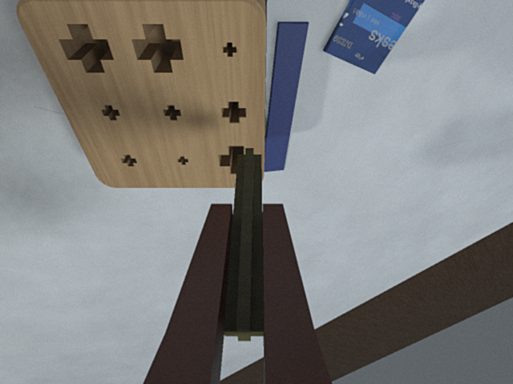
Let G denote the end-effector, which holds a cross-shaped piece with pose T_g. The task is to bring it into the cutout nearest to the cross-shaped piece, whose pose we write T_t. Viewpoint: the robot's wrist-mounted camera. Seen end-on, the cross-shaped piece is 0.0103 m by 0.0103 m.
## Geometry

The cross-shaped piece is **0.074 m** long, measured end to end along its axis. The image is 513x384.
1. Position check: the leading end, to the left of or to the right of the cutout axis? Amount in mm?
Right, 8.7 mm
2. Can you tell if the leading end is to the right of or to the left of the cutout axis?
Right
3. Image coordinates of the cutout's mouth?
(233, 112)
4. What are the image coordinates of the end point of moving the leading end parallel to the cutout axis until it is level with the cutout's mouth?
(251, 121)
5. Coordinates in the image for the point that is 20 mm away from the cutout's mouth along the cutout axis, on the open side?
(231, 136)
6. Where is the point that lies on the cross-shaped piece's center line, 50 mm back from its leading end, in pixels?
(246, 256)
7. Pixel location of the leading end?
(249, 157)
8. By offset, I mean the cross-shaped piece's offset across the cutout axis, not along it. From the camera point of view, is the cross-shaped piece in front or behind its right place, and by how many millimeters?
Behind, 3.8 mm
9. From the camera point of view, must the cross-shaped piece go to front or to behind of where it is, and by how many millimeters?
To front, 3.8 mm
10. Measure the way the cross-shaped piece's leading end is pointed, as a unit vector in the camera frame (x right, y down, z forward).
[0.00, -0.70, 0.71]
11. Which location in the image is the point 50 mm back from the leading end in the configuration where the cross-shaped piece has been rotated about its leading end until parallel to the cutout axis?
(246, 256)
